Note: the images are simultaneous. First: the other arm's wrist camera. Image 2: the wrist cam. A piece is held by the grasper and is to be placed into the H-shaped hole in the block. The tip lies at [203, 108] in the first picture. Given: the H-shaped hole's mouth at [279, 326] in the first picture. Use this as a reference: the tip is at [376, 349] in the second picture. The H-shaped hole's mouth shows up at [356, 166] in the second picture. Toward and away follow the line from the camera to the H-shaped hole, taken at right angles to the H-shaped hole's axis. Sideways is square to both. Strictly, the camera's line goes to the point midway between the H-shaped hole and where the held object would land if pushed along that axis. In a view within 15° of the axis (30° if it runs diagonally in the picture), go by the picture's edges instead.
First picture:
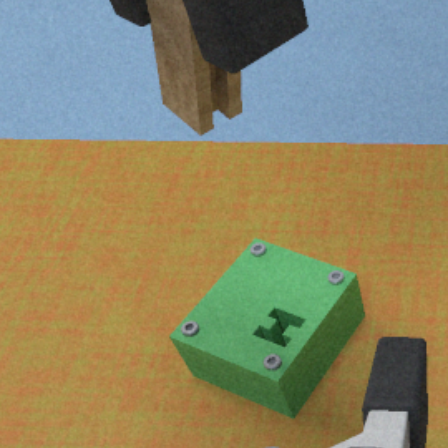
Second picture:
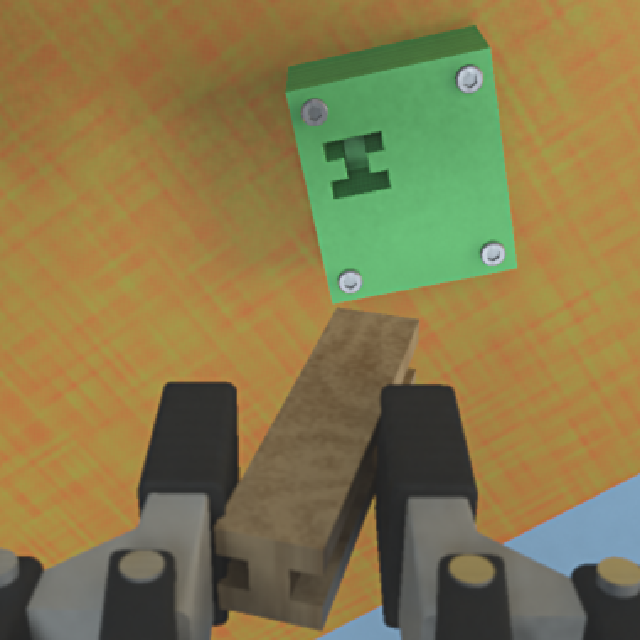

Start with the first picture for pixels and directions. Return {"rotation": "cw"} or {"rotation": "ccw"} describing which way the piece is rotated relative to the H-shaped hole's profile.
{"rotation": "cw"}
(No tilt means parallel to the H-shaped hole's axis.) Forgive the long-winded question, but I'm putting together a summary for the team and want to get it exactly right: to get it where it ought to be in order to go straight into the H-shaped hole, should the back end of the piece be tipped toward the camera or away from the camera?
Away
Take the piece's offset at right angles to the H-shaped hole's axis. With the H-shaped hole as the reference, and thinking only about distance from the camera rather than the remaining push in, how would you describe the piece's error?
Further from the camera than the target
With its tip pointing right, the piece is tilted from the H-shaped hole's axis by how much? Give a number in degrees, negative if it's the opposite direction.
-11
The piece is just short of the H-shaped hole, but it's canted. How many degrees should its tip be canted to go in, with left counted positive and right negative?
-11°
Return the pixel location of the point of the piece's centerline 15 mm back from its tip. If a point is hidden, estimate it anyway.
[198, 59]
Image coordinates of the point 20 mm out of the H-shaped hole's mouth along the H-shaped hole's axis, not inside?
[265, 290]
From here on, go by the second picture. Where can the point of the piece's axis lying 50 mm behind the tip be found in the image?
[281, 554]
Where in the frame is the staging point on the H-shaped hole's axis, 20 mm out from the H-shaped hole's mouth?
[359, 195]
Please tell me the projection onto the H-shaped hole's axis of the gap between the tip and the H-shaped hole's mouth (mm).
88.5 mm
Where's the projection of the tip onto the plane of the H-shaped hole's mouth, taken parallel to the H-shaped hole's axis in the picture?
[357, 174]
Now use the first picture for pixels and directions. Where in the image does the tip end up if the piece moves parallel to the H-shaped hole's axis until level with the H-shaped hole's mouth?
[283, 322]
